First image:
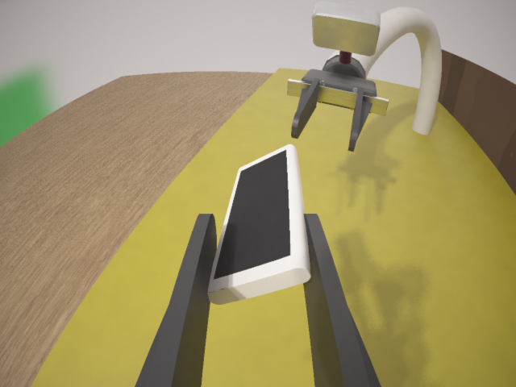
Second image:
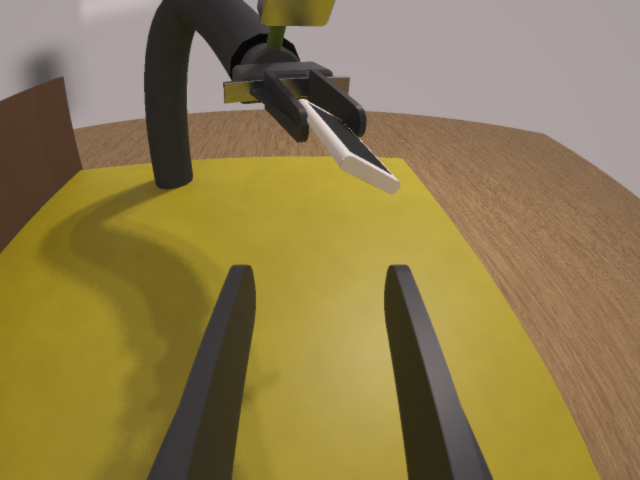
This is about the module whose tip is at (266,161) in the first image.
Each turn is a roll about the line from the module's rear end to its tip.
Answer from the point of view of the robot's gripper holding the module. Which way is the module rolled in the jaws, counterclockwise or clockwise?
Counterclockwise

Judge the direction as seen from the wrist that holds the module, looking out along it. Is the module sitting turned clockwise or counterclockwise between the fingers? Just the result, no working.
Counterclockwise

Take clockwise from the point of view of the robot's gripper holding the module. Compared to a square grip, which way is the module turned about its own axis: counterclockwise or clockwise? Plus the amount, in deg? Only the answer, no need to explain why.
Counterclockwise, 30°
